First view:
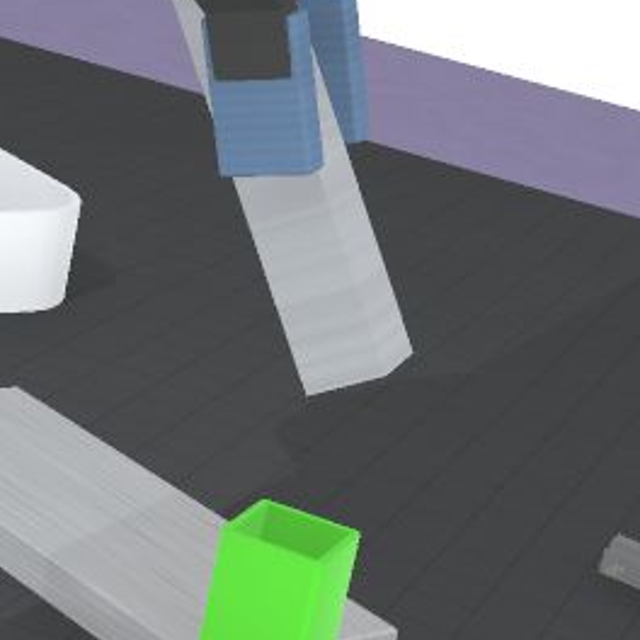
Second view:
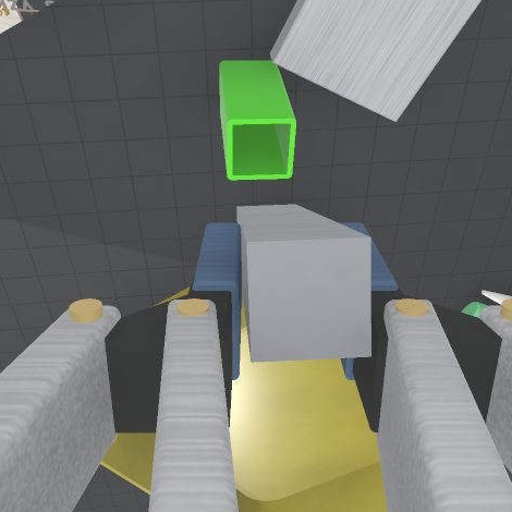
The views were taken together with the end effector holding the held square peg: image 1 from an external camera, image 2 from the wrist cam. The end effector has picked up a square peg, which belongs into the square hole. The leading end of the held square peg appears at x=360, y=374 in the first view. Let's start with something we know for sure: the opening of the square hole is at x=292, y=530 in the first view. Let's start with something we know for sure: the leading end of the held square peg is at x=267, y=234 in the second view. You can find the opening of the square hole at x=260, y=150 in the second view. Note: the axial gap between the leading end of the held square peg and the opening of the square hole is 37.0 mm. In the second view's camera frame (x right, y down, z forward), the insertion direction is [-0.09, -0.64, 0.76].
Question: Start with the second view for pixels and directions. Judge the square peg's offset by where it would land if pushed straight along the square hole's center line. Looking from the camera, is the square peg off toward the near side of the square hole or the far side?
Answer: Far side
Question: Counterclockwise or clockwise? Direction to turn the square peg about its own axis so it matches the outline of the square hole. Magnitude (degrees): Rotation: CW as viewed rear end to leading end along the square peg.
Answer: Clockwise, 1°
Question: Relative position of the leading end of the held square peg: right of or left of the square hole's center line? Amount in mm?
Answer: Left, 3.2 mm
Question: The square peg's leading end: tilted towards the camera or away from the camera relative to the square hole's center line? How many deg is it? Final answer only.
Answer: Away, 31°
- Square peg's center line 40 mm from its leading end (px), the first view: x=295, y=181
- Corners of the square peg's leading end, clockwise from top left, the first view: x=306, y=396, x=336, y=372, x=413, y=352, x=385, y=375
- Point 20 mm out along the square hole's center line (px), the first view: x=312, y=440
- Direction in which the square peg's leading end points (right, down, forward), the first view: [0.32, 0.94, 0.15]
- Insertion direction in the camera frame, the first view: [-0.20, 0.93, 0.30]
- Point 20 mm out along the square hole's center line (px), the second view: x=267, y=182
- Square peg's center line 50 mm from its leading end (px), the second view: x=283, y=260
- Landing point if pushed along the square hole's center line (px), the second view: x=255, y=169
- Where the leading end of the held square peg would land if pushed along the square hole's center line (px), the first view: x=322, y=544
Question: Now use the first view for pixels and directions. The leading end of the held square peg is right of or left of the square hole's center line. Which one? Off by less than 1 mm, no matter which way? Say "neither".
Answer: Right
